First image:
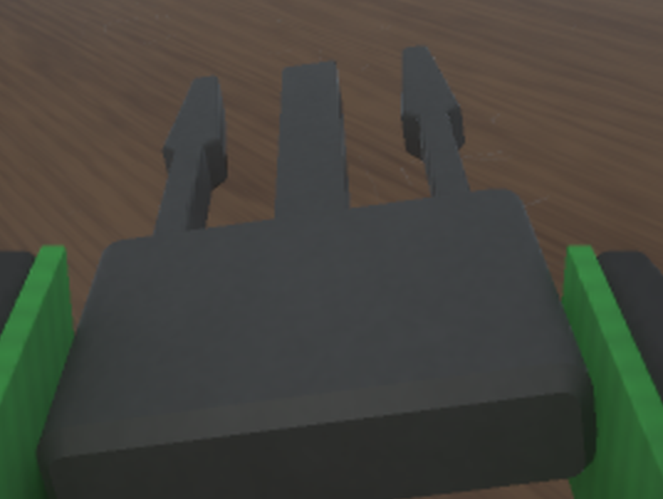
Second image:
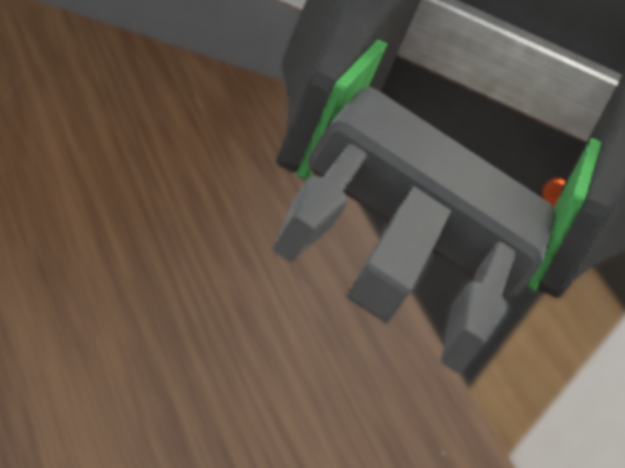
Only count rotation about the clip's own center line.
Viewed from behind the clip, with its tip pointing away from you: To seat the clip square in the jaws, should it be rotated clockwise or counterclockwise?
clockwise
